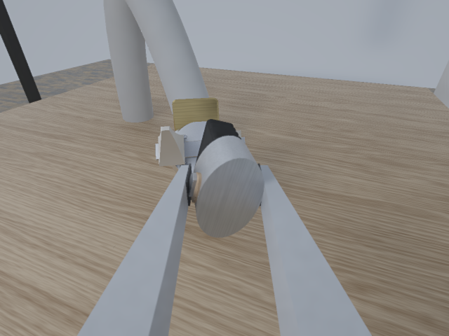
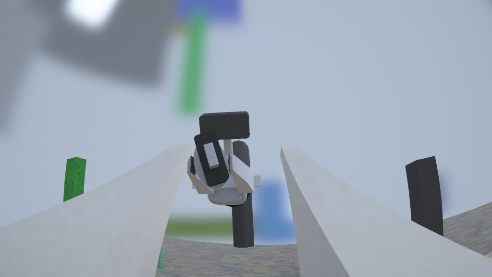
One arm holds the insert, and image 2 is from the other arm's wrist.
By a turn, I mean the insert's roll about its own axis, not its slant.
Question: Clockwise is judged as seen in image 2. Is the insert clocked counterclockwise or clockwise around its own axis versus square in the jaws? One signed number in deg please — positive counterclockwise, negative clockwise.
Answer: 16

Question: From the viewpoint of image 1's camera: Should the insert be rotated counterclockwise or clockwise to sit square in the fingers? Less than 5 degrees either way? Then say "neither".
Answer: Counterclockwise

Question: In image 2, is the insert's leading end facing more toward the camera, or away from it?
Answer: Toward
